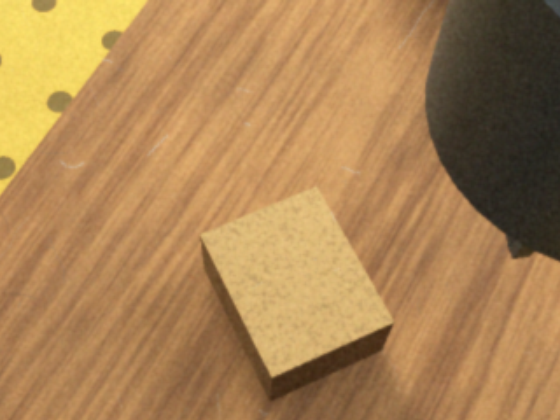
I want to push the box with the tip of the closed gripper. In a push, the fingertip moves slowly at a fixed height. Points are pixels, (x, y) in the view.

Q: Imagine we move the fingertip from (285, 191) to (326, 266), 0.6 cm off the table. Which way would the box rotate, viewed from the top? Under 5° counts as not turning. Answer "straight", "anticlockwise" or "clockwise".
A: clockwise

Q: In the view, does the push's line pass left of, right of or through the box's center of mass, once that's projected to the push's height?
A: Right of it

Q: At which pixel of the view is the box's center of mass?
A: (293, 294)

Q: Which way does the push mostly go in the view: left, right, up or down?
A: down
